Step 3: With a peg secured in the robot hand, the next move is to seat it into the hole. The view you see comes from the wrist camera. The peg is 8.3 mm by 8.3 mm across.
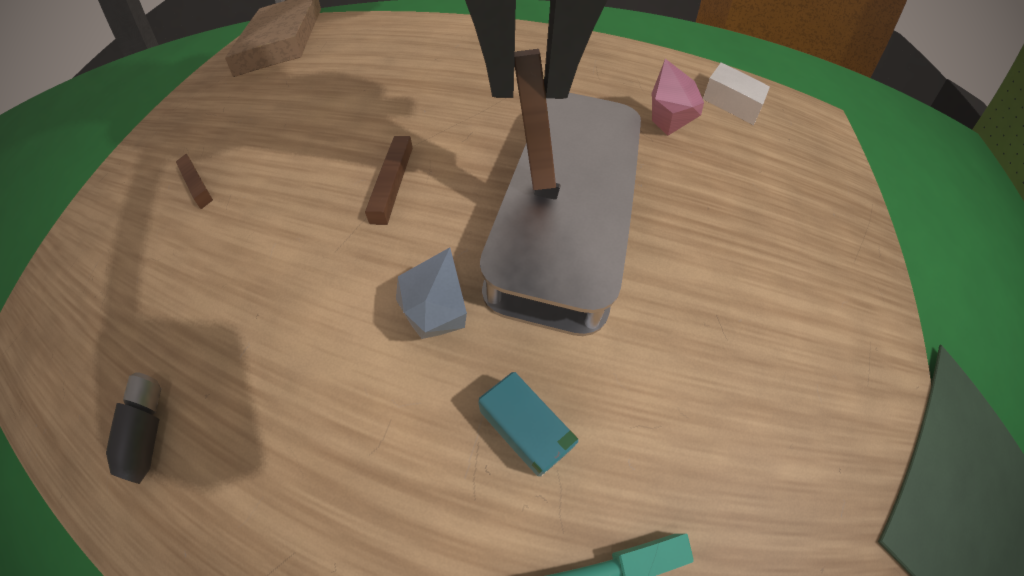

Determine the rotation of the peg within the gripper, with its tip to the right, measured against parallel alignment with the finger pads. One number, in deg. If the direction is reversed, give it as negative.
9
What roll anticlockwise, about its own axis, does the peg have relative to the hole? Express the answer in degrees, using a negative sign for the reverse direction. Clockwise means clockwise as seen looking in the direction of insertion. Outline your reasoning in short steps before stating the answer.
Across its tip, its midline runs from [532, 184] to [555, 181]
Matched to the hole, that would run from [532, 182] to [555, 183]
So it's rolled about 16° anticlockwise
Answer: 16
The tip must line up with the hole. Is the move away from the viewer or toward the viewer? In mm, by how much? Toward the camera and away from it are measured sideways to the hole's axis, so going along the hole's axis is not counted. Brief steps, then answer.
Tip at [543, 183], hole at [547, 189]
Gap along the axis ≈ 3.6 mm
Pushed straight in, it lands at [543, 190]
Its miss has a component of 1.2 px toward the viewer
Scale that way ≈ 1.93 px/mm
Offset = 1.2 / 1.93 = 0.6 mm
Answer: 0.6 mm away
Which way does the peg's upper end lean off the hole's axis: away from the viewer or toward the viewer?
Away
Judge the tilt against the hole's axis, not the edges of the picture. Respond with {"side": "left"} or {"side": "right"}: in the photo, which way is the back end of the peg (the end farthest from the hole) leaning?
{"side": "left"}
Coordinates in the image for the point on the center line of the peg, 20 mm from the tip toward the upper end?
[537, 132]
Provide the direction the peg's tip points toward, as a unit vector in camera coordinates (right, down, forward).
[0.16, 0.75, 0.65]
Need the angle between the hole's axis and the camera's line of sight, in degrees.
45
